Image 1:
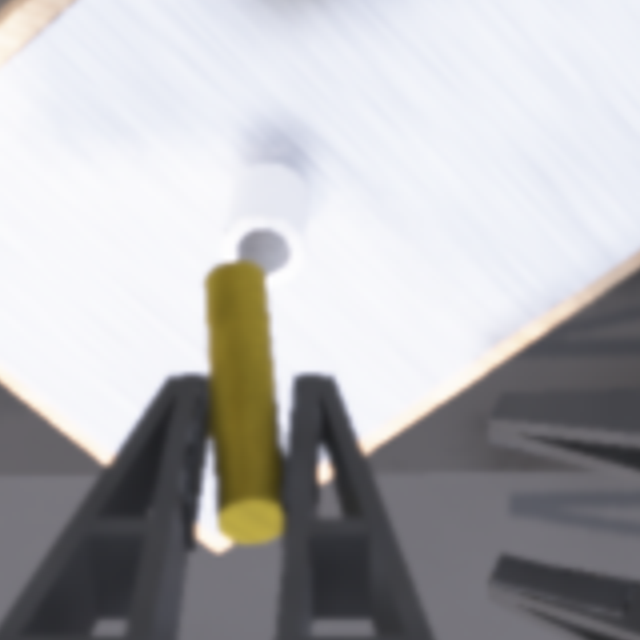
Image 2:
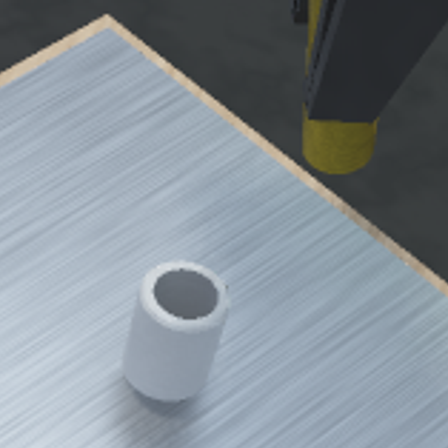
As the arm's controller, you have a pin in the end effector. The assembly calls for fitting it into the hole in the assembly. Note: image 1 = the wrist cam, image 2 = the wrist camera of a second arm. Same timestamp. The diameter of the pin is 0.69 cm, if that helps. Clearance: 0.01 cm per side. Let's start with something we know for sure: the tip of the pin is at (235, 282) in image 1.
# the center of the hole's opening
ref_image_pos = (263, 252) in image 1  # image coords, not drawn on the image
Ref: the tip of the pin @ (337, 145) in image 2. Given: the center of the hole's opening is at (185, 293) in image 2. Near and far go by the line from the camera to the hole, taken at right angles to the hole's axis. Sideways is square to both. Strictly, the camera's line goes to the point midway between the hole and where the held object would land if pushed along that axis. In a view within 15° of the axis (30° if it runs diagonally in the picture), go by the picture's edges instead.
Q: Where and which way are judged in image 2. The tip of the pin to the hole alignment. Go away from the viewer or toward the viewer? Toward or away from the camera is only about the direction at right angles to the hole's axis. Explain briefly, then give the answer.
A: Image 2: leading end at (337, 145), hole at (185, 293)
Image 1: leading end at (235, 282), hole at (263, 252)
Let g be the gap along the axis, d the offset away from image 2's camera, and s the offset to the right in image 2
s ≈ 10.1 mm
In image 2 it looks 17.8 mm out along the axis: 0.66 g + 0.75 d - 0.03 s = 17.8
In image 1 it looks -2.5 mm across the axis (right is positive): -0.98 d + 0.17 s = -2.5
Solving: g = 22.5 mm, d = 4.3 mm
So: Toward
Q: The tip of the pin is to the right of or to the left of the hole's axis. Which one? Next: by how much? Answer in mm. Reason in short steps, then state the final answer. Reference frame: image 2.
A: Leading end at (337, 145), hole at (185, 293)
Gap along the axis ≈ 22.5 mm
Pushed straight in, it lands at (284, 292)
Its miss has a component of 93.5 px to the right
Scale that way ≈ 9.29 px/mm
Offset = 93.5 / 9.29 = 10.1 mm
So: Right, 10.1 mm
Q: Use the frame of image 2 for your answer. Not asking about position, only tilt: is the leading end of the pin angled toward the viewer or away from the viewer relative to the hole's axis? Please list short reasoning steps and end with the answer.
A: Leading end at (337, 145)
10 mm back along its center line: (343, 79)
If it were straight, that would be at (365, 69)
The difference has a component of 12.9 px toward the viewer
At about 7.18 px/mm, that's 12.9 / 7.18 = 1.8 mm
Its rear end leans asin(1.8 / 10) = 10° that way, so its leading end points away from the viewer
So: Away
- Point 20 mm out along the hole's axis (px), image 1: (251, 350)
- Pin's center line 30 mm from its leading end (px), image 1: (251, 511)
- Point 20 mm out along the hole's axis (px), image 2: (223, 164)
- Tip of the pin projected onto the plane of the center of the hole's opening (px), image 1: (250, 174)
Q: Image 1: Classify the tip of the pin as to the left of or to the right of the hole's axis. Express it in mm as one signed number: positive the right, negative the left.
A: -2.7
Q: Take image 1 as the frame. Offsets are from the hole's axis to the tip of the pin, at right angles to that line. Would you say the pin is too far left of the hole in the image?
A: Yes
